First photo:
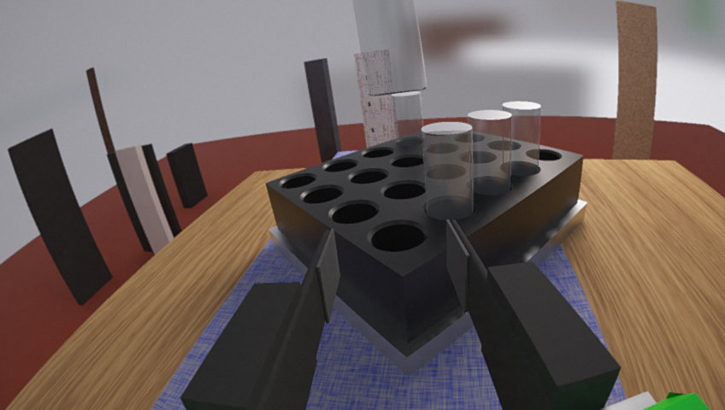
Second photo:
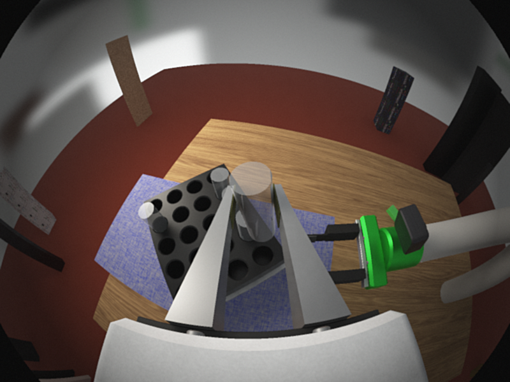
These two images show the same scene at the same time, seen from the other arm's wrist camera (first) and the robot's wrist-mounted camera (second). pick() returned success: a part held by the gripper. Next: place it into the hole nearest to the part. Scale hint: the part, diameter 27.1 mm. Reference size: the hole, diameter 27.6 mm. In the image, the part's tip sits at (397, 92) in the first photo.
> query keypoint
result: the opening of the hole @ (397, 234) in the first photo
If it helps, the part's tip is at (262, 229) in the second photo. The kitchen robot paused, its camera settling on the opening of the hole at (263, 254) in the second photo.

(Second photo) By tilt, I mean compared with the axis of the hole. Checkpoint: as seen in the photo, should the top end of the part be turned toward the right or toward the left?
right
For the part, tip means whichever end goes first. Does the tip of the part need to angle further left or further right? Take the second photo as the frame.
Further left
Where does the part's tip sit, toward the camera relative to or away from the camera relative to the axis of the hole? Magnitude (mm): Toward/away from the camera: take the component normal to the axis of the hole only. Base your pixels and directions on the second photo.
7.1 mm away
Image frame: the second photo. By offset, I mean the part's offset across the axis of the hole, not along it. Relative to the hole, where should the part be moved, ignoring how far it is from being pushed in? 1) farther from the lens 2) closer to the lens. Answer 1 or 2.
2
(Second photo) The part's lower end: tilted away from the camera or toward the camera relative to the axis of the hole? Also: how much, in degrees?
1 deg away
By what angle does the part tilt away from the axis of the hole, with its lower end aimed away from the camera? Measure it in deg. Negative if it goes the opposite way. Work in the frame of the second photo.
1
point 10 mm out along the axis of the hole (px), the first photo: (395, 217)
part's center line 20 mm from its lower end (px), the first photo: (391, 49)
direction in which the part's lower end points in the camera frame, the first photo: [0.15, 0.93, 0.33]
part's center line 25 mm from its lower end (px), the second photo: (259, 219)
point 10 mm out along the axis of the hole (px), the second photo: (263, 252)
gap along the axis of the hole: 70.6 mm
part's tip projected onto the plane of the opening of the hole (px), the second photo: (260, 249)
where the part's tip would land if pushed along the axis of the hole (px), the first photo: (410, 229)
